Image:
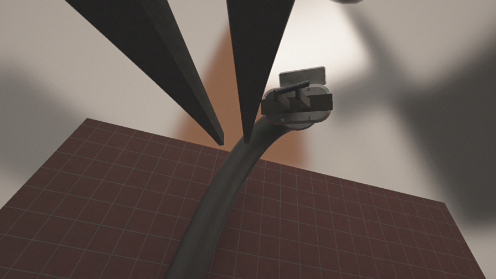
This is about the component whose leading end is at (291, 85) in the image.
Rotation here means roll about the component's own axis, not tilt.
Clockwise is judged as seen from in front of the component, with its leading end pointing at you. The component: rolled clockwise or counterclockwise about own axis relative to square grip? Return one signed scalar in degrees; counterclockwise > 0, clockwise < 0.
+11
